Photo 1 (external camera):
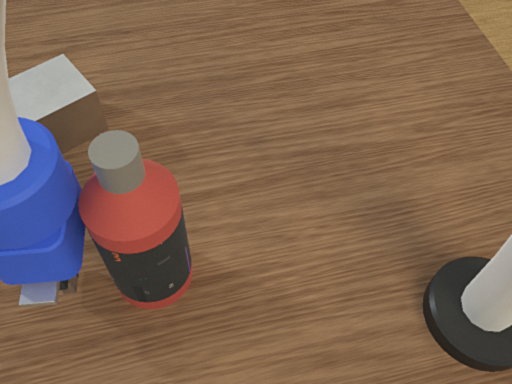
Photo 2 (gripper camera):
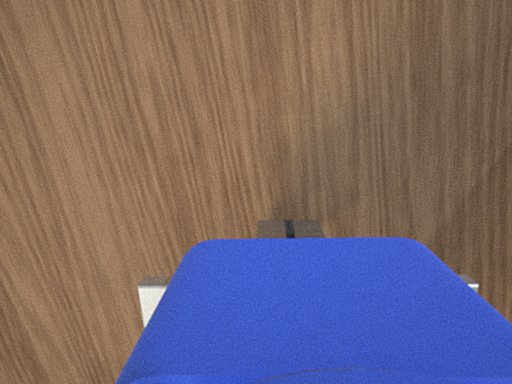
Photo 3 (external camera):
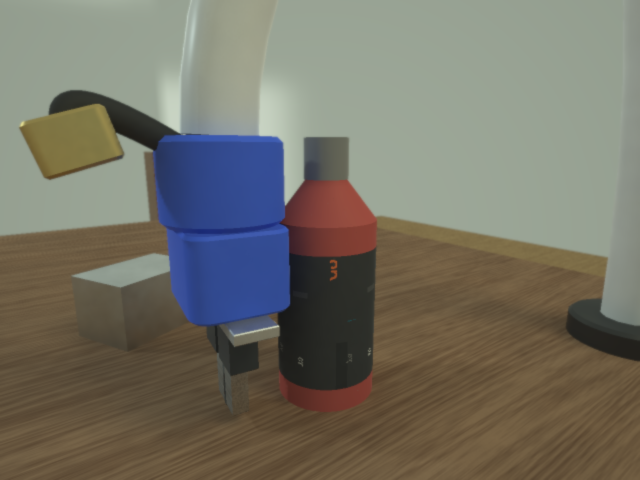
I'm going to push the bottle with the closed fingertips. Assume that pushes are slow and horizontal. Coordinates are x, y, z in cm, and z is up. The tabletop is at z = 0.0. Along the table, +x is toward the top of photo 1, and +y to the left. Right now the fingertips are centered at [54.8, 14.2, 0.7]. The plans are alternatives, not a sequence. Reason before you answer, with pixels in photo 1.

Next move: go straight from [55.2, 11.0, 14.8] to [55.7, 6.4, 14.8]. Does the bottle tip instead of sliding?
Center of mass: [141, 233]
Path: [62, 172] to [142, 167]
The push is 14.8 cm up, and the edge of the base is 3.2 cm past the center of mass.
Tipping takes table friction over about 0.2, and most tables have more.
Answer: Yes.

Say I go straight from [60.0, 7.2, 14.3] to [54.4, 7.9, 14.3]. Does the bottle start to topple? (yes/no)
Center of mass: [141, 233]
Path: [139, 119] to [115, 190]
The push is 14.3 cm up, and the edge of the base is 3.2 cm past the center of mass.
Tipping takes table friction over about 0.2, and most tables have more.
Answer: yes

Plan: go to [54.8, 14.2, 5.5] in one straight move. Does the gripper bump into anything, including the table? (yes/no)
Path of the gripper's tip: [72, 276] to [54, 250]
Height above the table: 0.7 cm to 5.5 cm
Nothing is in the way.
Answer: no
